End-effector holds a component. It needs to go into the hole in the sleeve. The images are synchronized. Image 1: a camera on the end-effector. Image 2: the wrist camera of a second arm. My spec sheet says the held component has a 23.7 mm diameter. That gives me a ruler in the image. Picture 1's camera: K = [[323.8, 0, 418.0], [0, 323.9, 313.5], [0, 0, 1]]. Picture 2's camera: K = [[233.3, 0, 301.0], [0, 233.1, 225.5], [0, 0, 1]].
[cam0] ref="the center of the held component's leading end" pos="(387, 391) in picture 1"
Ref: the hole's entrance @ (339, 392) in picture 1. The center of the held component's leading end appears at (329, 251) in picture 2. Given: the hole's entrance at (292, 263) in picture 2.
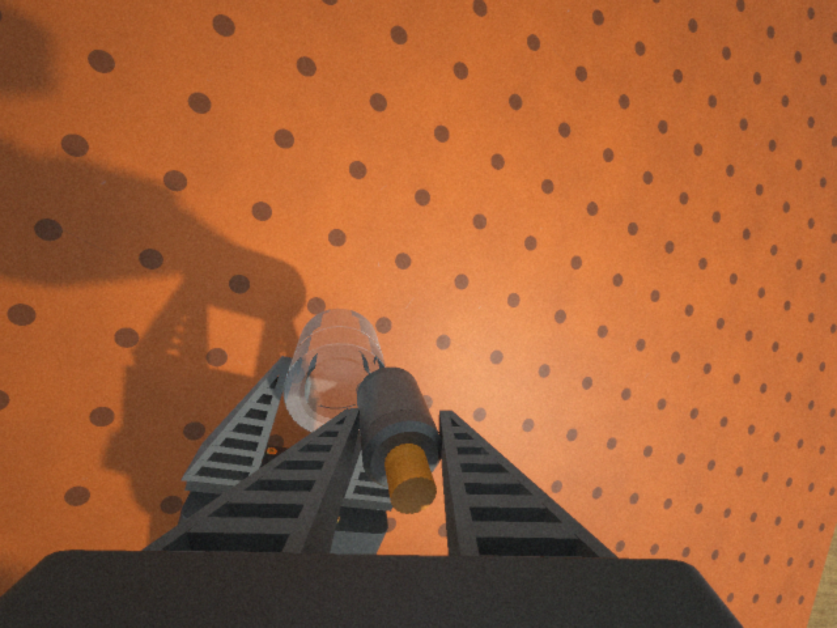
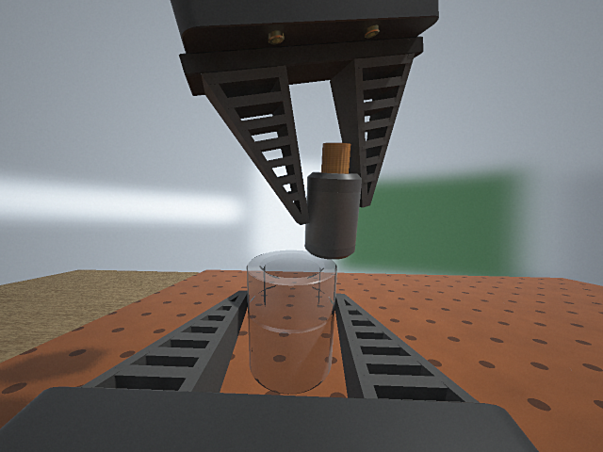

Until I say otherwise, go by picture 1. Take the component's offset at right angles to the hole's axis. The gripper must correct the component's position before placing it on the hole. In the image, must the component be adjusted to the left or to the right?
To the left

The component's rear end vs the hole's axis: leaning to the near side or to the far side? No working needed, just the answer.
Far side

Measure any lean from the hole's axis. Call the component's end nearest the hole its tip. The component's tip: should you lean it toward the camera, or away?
away

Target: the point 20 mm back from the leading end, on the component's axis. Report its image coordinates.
(395, 424)

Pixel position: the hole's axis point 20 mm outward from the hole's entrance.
(338, 422)

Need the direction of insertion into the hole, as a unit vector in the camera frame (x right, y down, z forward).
[-0.22, -0.28, 0.93]

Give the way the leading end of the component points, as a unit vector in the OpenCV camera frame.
[-0.22, -0.31, 0.92]

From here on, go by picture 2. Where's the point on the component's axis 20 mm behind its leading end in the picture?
(332, 210)

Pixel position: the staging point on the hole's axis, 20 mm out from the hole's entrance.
(293, 220)

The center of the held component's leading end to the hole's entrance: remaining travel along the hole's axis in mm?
4 mm

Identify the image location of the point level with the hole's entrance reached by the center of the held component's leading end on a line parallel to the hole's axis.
(328, 259)

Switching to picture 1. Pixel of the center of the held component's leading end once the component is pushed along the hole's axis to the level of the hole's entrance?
(386, 386)

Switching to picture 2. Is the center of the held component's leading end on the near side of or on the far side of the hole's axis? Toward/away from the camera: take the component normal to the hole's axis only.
Far side

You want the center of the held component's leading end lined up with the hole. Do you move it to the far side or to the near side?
Near side
